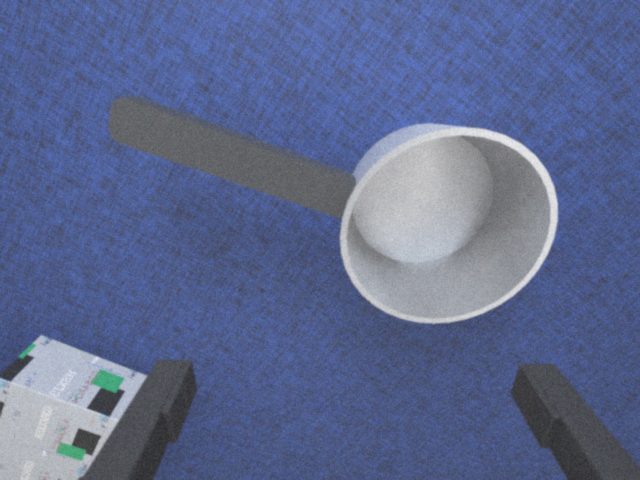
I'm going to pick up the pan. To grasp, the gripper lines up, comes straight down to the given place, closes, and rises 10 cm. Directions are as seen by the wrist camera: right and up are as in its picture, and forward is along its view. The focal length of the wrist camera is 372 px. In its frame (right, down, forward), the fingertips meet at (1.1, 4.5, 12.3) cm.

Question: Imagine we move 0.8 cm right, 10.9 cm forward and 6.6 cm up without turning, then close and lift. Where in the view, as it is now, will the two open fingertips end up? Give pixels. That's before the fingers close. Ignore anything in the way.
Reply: (267, 206) and (436, 207)

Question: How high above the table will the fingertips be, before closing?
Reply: 2.2 cm

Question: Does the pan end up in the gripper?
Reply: Yes.
